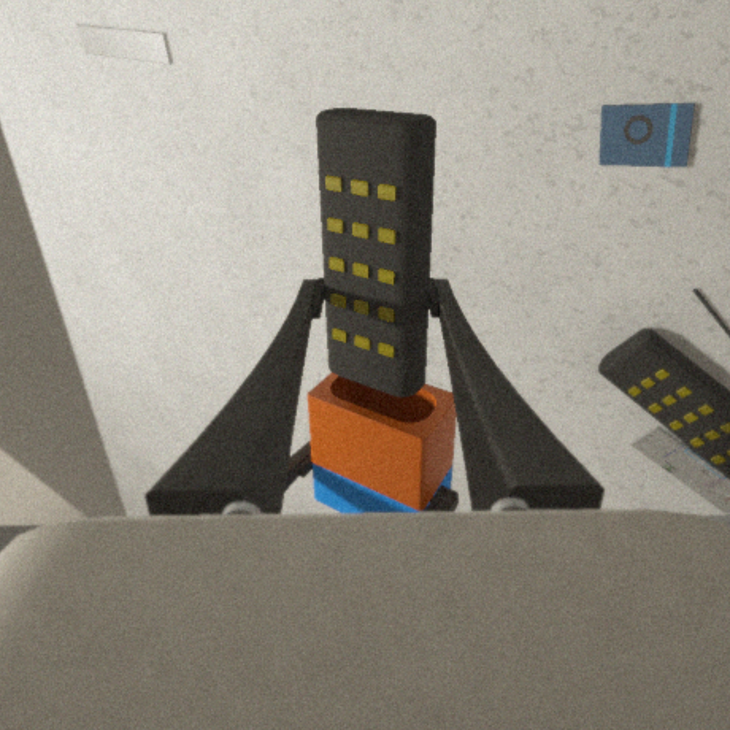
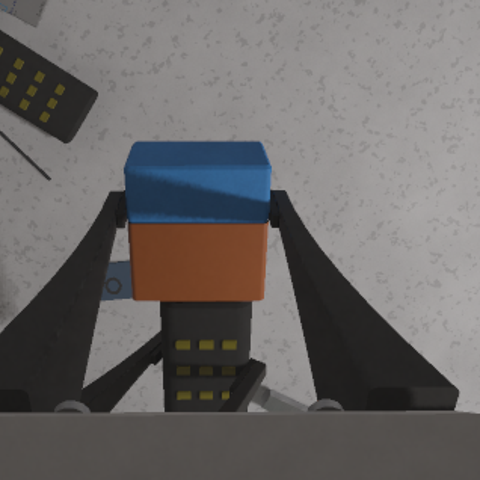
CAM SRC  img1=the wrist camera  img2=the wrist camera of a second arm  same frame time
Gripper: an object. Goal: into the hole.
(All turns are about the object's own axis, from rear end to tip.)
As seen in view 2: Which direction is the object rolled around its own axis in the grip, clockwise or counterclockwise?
counterclockwise
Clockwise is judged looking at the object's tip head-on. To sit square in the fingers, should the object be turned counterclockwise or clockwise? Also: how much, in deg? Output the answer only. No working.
31° clockwise
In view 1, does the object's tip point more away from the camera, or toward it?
away
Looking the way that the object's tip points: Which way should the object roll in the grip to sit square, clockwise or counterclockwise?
counterclockwise
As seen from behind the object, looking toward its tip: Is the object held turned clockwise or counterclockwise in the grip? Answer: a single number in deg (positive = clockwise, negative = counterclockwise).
31
